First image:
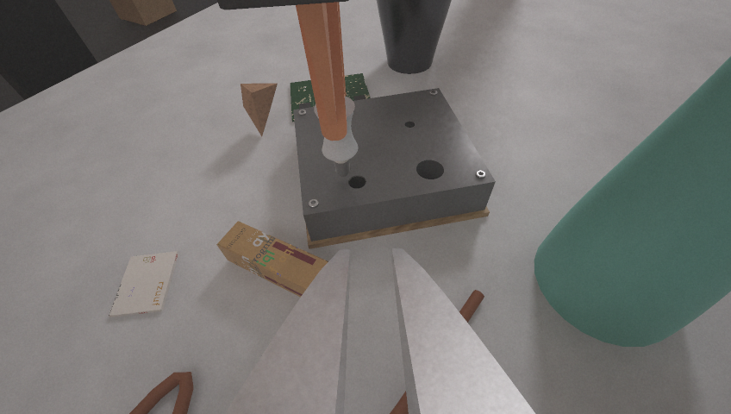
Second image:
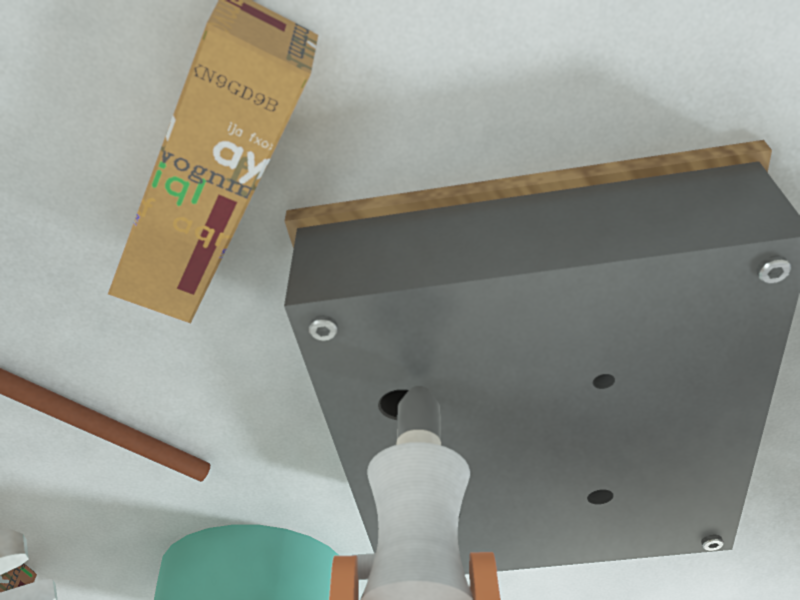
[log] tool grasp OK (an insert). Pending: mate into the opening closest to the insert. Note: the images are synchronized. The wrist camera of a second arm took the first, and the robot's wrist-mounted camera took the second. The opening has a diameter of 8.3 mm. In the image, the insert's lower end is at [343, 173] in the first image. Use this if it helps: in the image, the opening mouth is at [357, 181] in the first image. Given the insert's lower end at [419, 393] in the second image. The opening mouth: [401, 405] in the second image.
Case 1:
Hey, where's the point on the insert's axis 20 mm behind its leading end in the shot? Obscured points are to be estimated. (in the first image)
[339, 144]

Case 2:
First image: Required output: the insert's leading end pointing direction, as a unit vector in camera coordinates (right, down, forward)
[0.05, 0.60, 0.80]

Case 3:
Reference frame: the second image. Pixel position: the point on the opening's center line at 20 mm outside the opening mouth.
[403, 495]

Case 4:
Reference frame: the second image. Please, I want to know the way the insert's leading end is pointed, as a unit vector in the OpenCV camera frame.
[0.03, -0.66, 0.75]

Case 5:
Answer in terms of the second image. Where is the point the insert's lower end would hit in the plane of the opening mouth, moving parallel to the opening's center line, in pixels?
[418, 381]

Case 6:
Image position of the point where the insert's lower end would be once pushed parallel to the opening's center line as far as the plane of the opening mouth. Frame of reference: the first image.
[343, 178]

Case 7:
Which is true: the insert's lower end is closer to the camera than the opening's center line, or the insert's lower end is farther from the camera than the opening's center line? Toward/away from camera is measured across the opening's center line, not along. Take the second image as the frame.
Closer

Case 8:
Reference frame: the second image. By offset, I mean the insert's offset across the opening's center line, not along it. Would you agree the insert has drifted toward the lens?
Yes

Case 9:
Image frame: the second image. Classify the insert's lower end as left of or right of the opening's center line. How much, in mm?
Right, 3 mm

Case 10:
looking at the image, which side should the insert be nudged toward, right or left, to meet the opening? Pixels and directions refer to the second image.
left
